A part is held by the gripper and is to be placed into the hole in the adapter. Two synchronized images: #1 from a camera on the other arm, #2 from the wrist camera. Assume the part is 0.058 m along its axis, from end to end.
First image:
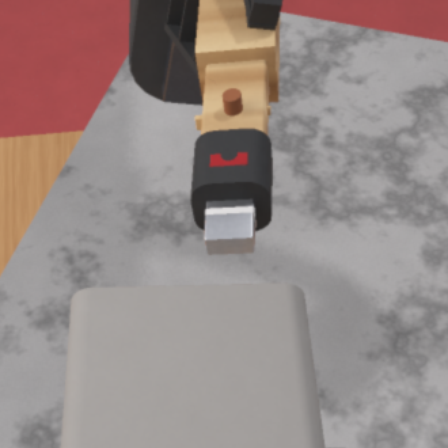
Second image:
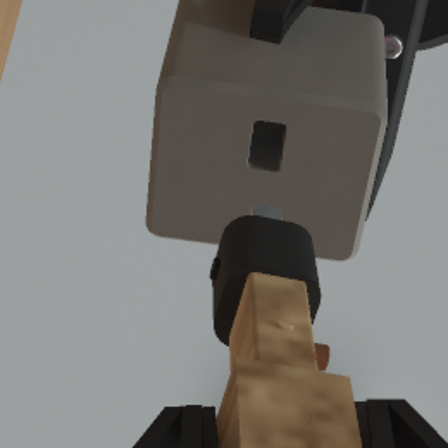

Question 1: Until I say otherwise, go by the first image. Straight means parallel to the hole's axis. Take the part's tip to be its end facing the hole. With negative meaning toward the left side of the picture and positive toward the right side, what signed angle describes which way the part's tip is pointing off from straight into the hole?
-5°
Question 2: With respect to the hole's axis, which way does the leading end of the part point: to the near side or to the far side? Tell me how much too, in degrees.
Far side, 5°
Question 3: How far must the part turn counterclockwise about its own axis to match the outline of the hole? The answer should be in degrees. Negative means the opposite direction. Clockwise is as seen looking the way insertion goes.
+7
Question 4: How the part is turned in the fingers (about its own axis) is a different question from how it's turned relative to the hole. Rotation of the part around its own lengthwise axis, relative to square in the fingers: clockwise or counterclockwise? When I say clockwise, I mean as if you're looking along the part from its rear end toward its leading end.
Clockwise
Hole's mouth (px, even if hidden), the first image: [227, 361]
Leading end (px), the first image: [229, 246]
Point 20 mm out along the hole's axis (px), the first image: [220, 247]
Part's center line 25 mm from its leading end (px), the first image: [235, 118]
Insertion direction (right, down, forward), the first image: [-0.01, 0.79, -0.61]
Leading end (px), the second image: [259, 227]
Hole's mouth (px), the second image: [266, 146]
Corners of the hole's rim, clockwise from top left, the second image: [253, 120], [287, 124], [279, 172], [246, 168]
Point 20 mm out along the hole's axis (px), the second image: [257, 235]
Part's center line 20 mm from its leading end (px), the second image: [268, 327]
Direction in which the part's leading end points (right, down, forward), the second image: [-0.01, -0.57, 0.82]
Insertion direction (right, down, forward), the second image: [0.09, -0.63, 0.77]
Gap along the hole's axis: 20.2 mm
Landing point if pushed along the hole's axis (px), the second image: [268, 138]
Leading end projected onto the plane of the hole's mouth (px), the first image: [237, 361]
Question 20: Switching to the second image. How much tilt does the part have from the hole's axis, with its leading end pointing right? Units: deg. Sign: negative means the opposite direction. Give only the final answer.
-6
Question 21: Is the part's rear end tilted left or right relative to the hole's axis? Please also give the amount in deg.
Right, 6°
